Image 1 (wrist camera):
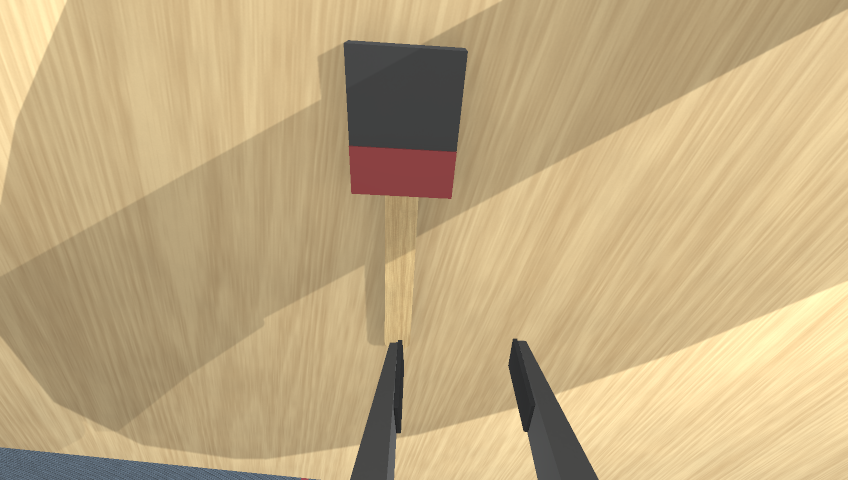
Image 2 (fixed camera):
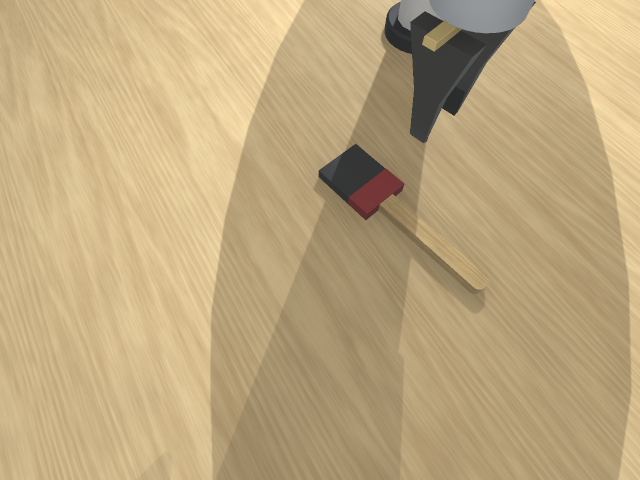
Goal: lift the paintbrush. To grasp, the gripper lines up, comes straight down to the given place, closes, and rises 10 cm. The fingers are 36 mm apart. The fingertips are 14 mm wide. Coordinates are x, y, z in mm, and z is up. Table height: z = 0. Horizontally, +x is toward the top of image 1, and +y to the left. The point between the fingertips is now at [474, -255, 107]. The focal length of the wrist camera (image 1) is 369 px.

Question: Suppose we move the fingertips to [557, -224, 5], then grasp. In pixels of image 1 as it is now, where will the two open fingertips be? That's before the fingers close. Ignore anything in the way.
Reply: [337, 42] and [418, 40]

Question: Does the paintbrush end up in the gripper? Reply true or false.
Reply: false

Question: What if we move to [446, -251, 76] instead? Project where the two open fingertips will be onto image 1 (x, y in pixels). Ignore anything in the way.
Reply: [399, 337] and [479, 336]

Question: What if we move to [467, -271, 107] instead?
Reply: [452, 366] and [555, 365]

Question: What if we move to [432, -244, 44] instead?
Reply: [390, 309] and [457, 308]

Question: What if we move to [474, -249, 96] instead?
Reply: [389, 327] and [488, 325]
